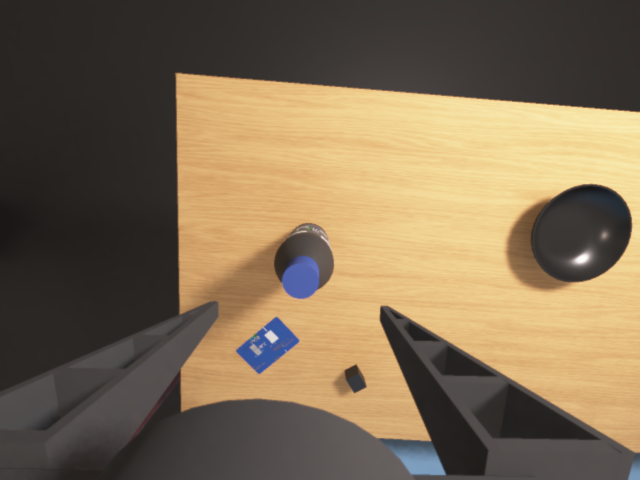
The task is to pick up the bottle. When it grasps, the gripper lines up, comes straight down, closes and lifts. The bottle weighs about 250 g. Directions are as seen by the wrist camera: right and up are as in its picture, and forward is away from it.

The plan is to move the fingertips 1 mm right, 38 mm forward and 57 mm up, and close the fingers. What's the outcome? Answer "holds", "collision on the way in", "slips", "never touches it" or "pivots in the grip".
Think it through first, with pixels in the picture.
Open fingertips: [238, 226] and [369, 229]
Their height above the table: 149 mm
Way in: clear.
Between the pads: nothing. They close 19 mm to the side of it.
Answer: never touches it

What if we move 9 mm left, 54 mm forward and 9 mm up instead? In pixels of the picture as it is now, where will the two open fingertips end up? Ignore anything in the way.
[233, 281] and [355, 284]

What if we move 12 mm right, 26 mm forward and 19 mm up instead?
[247, 275] and [386, 278]

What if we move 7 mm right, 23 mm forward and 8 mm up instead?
[239, 289] and [381, 293]

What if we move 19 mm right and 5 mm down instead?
[247, 315] and [408, 319]
